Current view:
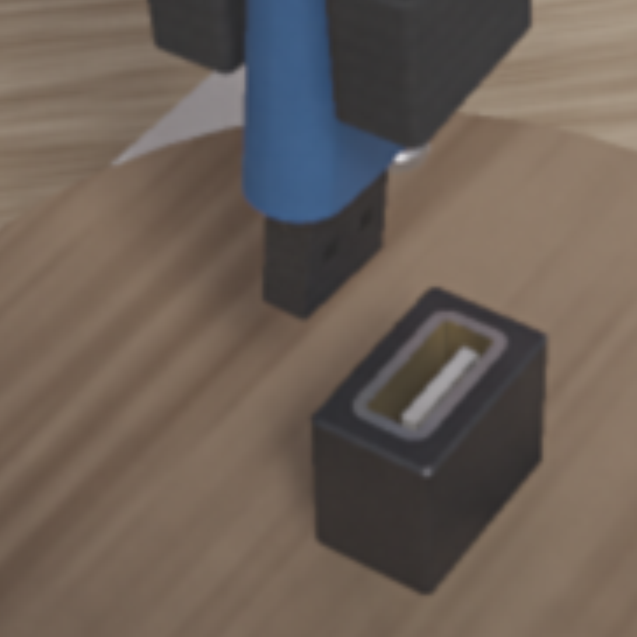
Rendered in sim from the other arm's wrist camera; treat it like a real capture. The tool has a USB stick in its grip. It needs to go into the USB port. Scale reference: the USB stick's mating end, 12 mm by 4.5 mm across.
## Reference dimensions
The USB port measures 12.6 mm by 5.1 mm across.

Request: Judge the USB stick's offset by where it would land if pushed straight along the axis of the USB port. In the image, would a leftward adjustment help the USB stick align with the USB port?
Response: No

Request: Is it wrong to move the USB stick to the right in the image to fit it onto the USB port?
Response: No

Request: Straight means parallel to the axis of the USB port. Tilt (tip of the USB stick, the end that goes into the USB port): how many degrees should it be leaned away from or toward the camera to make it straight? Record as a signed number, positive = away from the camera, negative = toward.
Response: 2.5°

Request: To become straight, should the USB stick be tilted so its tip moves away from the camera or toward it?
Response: It should be tilted so its tip moves away from the camera.

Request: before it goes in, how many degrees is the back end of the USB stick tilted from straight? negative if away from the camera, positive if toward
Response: -2.5°

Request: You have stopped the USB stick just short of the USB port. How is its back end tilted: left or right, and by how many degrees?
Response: Right, 3.9°

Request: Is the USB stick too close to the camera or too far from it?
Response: Too far

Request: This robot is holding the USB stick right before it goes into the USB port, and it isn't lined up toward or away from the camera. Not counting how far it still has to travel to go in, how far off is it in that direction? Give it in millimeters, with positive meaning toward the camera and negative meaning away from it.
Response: -8.0 mm

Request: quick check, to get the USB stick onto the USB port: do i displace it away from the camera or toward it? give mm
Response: toward the camera, 8.0 mm
